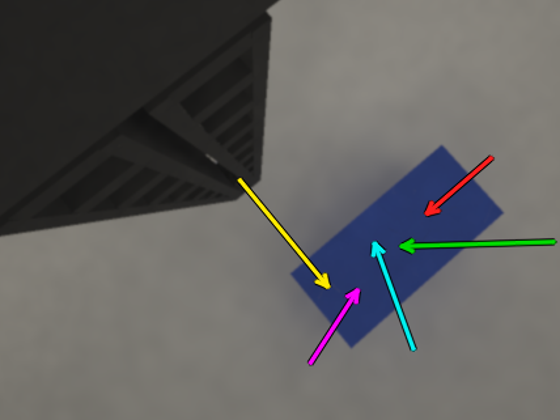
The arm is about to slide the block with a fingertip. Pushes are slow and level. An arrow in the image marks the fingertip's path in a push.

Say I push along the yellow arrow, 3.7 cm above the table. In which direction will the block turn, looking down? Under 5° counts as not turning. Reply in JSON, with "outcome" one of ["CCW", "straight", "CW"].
{"outcome": "CCW"}

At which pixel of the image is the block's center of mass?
(390, 244)

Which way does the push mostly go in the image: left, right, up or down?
down

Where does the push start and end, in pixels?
From (239, 180) to (327, 286)
